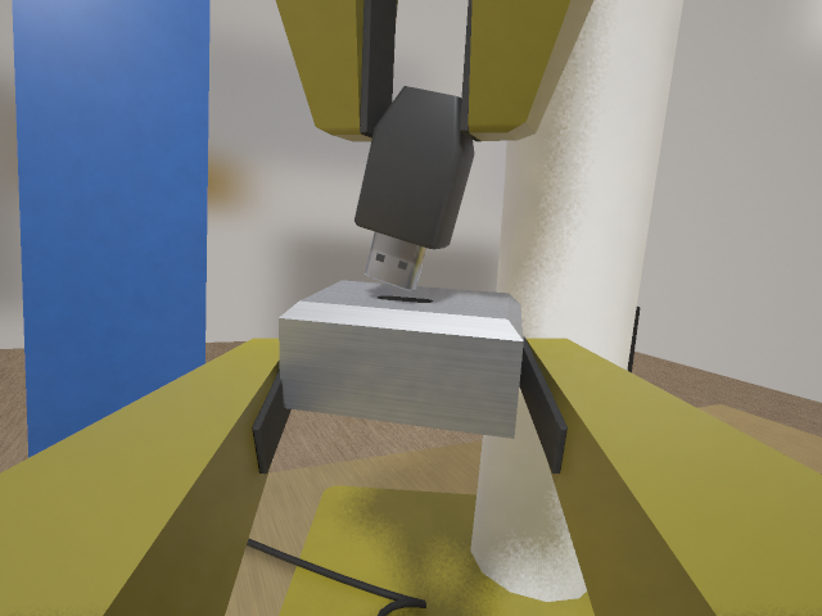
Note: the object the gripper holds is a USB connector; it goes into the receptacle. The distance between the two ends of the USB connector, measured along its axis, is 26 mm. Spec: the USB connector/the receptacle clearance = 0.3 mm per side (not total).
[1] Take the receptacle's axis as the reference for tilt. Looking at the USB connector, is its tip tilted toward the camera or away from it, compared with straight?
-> away

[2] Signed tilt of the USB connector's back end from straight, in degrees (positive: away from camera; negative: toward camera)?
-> -3°

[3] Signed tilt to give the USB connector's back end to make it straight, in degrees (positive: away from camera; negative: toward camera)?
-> +3°

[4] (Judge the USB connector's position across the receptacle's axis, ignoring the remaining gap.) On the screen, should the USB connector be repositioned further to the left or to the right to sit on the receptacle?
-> It should be repositioned further to the right.

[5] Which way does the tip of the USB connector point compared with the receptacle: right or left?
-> Left

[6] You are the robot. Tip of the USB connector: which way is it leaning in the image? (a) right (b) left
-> b

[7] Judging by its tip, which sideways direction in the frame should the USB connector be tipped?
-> Right

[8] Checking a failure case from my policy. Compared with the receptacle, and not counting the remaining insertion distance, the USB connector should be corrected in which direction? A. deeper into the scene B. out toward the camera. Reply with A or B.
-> A
